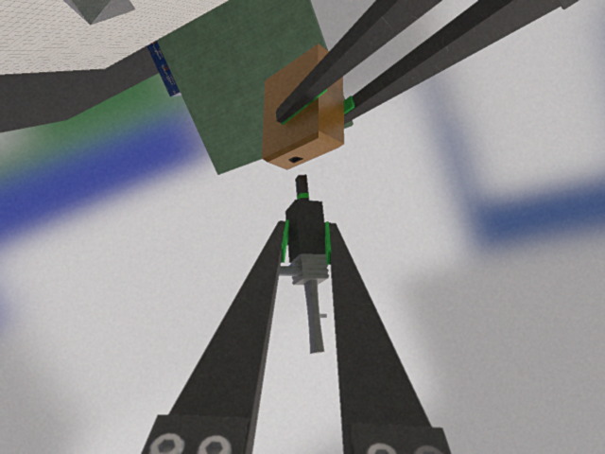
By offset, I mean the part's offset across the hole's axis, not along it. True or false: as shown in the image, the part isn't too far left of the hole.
True

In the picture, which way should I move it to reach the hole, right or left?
left

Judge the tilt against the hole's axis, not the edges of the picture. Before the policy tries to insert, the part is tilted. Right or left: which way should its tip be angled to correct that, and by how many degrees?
Right, 5 degrees

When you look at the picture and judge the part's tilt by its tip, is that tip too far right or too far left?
The tip is too far left.

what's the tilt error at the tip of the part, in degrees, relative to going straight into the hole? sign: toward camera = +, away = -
-4°

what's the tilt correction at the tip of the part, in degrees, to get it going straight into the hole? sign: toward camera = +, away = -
+4°

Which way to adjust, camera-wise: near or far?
Far.
